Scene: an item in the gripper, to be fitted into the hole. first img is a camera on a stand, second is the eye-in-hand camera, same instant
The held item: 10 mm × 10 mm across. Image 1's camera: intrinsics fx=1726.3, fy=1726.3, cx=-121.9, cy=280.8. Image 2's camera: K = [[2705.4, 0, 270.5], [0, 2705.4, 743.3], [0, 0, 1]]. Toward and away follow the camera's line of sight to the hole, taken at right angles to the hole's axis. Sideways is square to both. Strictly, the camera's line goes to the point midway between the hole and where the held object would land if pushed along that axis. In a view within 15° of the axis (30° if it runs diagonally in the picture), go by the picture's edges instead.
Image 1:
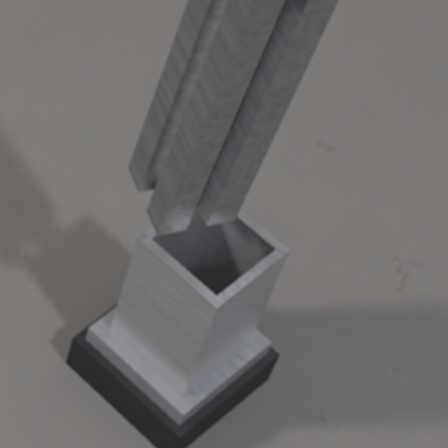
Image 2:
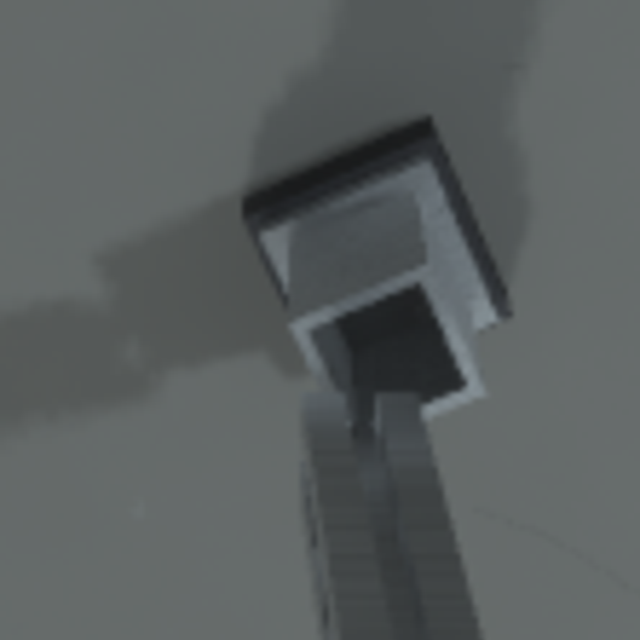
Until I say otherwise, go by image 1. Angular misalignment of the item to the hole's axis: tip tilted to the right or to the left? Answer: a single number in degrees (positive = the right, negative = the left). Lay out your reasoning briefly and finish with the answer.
Tip at (181, 193)
30 mm back along its center line: (248, 30)
If it were straight, that would be at (237, 21)
The difference has a component of 13.7 px to the right
At about 9.66 px/mm, that's 13.7 / 9.66 = 1.4 mm
Its tail end leans asin(1.4 / 30) = 3° that way, so its tip points to the left
=> -3

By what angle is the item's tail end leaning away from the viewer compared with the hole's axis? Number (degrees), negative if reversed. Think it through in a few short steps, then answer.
Tip at (181, 193)
30 mm back along its center line: (248, 30)
If it were straight, that would be at (237, 21)
The difference has a component of 4.5 px toward the viewer
At about 6.93 px/mm, that's 4.5 / 6.93 = 0.6 mm
Its tail end leans asin(0.6 / 30) = 1° that way, so its tip points away from the viewer
=> -1

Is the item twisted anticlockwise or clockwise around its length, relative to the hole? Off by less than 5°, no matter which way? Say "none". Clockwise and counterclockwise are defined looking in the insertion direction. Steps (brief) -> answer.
Across its tip, its midline runs from (142, 201) to (219, 186)
Matched to the hole, that would run from (152, 215) to (209, 172)
So it's rolled about 25° clockwise
=> Clockwise
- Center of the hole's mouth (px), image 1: (213, 244)
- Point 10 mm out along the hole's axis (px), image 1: (231, 195)
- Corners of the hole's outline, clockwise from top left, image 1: (151, 239), (210, 194), (276, 249), (216, 296)
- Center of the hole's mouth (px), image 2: (388, 358)
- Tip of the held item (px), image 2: (357, 447)
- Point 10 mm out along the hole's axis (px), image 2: (392, 401)
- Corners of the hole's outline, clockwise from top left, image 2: (307, 330), (420, 281), (468, 387), (356, 434)
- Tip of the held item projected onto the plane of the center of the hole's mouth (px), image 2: (355, 410)
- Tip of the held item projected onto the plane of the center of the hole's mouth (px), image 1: (168, 234)

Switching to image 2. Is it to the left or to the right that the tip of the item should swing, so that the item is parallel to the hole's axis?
Right

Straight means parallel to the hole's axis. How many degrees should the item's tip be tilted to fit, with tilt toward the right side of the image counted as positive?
3°

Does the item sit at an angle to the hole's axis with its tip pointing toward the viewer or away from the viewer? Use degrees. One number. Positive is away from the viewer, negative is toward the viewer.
1
